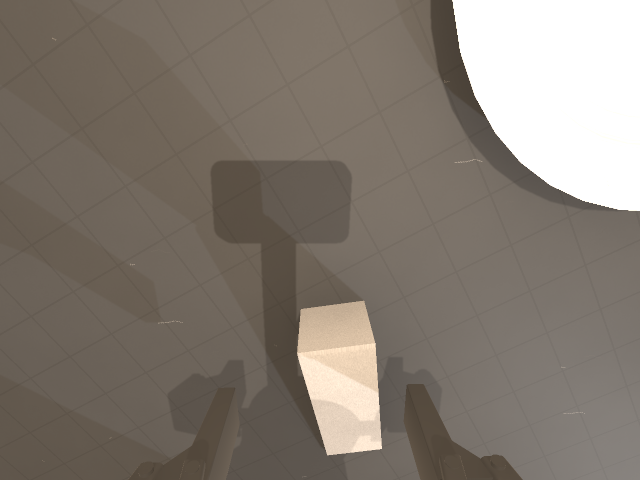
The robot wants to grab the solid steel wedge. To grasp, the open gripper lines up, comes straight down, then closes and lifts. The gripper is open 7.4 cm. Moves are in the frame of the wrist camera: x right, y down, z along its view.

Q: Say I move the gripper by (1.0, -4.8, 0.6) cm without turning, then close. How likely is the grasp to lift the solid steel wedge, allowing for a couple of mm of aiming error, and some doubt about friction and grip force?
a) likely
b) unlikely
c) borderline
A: b
